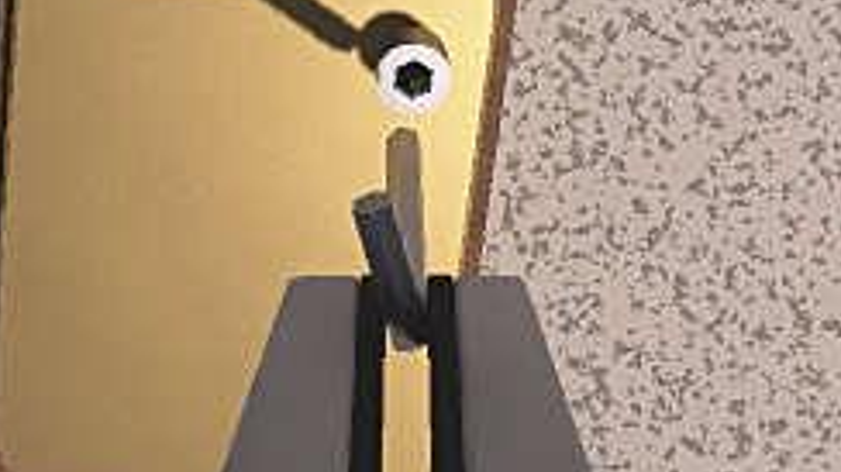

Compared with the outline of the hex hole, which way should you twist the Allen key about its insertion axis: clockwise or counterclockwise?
Twist it clockwise.
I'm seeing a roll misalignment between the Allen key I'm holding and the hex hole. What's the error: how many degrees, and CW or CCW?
21° CCW
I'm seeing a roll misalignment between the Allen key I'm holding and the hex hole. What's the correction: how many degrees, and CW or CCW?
21° CW
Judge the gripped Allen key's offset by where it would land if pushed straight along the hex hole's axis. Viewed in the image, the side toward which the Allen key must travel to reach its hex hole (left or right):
Right
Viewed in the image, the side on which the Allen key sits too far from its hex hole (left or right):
Left
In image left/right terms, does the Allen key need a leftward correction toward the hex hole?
No
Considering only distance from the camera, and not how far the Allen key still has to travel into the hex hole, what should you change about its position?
Move it closer to the camera
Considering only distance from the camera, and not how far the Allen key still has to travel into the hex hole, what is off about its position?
It is too far from the camera
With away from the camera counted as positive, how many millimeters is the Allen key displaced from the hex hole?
2.9 mm
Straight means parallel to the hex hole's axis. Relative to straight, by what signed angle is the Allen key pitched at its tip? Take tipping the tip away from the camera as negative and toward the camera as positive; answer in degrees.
+2°
